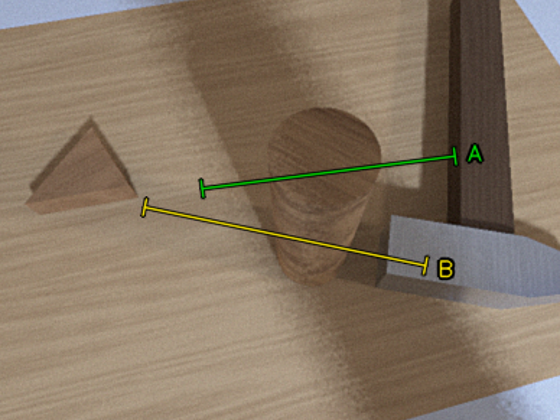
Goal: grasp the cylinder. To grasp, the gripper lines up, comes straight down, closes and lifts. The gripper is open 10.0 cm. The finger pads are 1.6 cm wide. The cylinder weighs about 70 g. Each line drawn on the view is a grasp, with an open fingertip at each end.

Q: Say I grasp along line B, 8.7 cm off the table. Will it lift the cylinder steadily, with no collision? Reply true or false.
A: false
